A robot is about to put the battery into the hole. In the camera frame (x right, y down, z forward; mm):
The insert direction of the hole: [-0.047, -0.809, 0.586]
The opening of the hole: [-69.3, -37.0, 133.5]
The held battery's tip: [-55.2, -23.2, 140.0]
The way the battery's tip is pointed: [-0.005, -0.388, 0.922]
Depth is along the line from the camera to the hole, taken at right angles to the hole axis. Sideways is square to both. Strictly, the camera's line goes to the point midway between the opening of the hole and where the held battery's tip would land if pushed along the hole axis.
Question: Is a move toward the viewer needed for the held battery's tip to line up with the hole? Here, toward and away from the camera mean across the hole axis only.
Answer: Yes
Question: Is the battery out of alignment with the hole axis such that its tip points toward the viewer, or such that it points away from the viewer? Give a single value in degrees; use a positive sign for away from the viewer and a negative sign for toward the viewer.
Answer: 26
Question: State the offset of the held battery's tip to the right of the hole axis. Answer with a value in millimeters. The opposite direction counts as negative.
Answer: 18.7
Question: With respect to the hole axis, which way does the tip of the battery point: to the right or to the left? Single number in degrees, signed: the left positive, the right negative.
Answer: -18
